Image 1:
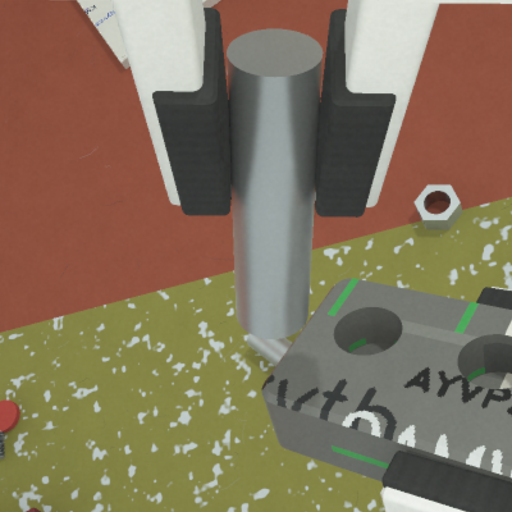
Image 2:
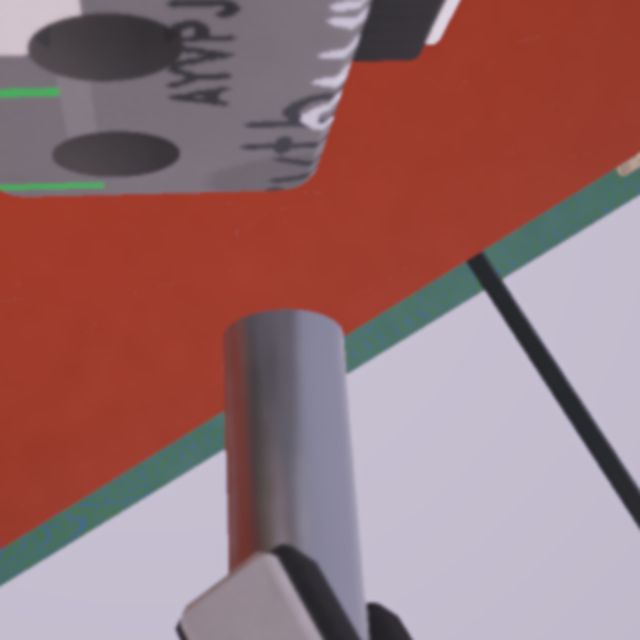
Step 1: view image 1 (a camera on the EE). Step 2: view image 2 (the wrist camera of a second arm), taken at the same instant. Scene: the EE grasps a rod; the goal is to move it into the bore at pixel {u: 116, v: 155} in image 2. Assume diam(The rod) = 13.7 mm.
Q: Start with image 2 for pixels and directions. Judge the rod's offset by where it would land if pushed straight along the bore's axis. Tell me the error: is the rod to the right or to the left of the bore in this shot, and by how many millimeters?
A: To the right, 18.2 millimeters
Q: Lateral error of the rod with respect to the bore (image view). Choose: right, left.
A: Right
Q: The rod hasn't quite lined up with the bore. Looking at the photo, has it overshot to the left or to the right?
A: It has overshot to the right.
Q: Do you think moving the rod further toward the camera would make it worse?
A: No
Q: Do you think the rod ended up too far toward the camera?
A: No
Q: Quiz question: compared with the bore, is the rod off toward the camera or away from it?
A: Away from it
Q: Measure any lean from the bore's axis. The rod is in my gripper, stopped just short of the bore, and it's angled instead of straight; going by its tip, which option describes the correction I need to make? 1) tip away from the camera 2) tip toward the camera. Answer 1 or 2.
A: 2
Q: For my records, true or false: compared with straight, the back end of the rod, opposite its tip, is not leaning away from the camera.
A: True
